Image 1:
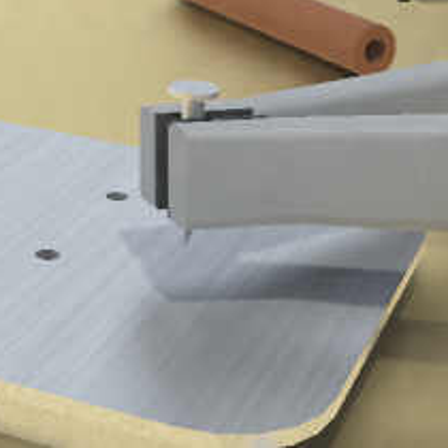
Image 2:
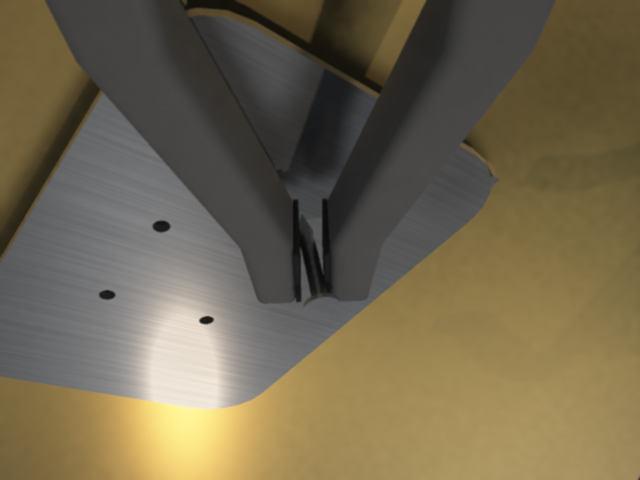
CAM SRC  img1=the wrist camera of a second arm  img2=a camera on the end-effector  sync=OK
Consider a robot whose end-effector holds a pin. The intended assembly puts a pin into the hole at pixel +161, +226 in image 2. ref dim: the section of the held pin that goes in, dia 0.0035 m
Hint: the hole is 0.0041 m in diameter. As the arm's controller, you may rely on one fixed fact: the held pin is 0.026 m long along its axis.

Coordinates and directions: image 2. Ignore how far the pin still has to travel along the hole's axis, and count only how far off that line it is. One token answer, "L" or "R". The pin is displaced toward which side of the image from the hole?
R
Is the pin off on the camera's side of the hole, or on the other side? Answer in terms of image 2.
the camera's side
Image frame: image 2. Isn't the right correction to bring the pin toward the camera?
No
